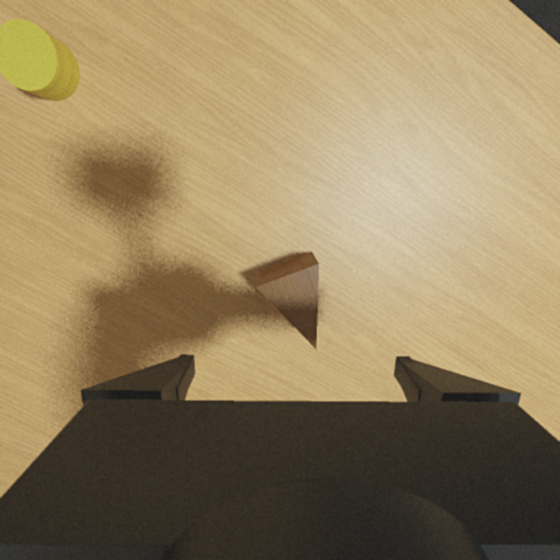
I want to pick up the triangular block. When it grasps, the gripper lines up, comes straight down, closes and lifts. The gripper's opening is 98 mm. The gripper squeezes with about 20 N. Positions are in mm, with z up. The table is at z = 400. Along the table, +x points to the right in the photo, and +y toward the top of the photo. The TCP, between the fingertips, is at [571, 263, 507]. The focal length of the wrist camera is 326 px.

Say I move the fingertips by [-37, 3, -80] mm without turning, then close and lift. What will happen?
A finger hits the triangular block on the way in.
